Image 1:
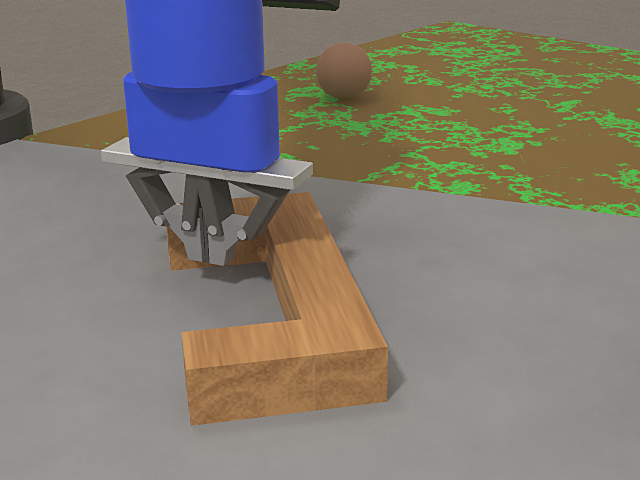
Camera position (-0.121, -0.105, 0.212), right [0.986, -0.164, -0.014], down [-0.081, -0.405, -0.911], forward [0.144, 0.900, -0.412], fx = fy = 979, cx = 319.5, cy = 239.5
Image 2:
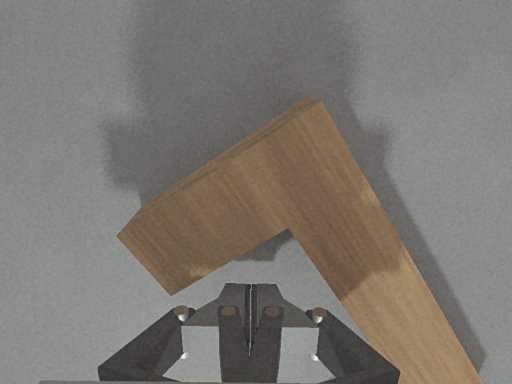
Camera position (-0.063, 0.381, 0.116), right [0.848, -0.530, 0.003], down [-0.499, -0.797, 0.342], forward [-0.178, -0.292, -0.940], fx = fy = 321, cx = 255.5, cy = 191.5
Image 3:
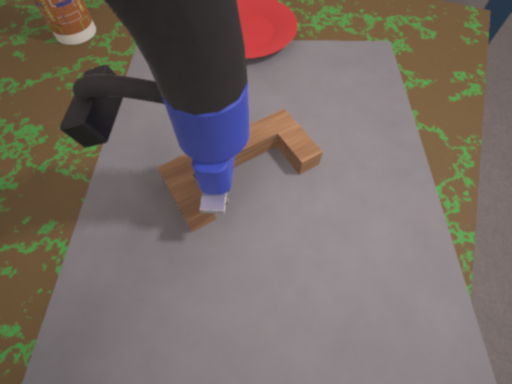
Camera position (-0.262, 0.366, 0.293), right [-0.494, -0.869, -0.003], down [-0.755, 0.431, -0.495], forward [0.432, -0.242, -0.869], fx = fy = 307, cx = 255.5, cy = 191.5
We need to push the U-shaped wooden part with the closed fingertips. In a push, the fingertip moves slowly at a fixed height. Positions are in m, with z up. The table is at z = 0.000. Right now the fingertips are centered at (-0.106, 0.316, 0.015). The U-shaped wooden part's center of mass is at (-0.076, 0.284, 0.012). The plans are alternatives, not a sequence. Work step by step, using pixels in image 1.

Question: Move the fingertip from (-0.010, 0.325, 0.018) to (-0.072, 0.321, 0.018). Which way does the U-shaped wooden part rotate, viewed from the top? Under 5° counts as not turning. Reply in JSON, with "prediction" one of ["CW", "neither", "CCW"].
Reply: Center of mass: (281, 287)
Path: (403, 228) to (279, 242)
Looking along the push, its line passes 0.036 m right of the center of mass.
Pushing on the right turns it counterclockwise.
Answer: {"prediction": "CCW"}

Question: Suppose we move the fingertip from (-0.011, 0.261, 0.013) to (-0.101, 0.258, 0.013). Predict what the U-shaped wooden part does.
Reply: Center of mass: (281, 287)
Path: (437, 297) to (230, 319)
Looking along the push, its line passes 0.025 m left of the center of mass.
Pushing on the left turns it clockwise.
Answer: It slides, and turns clockwise by about 40° (seen from above).
